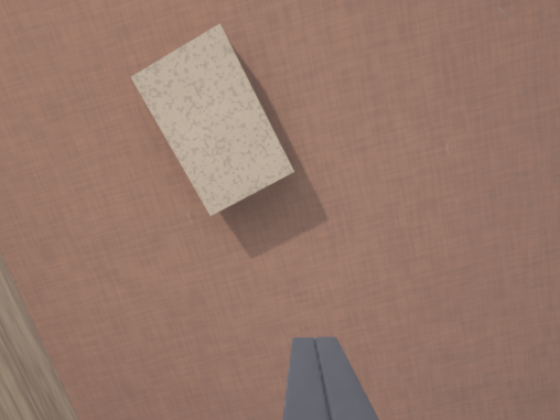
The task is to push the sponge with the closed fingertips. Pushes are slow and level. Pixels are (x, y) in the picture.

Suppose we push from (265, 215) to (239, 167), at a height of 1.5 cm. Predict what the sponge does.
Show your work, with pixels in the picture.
In the picture, it goes mostly up.
The center of mass is at (218, 127).
The push's line passes through the center of mass.
Pushing up, through the center of mass, slides it with almost no turn.
Answer: It slides along with almost no turn.
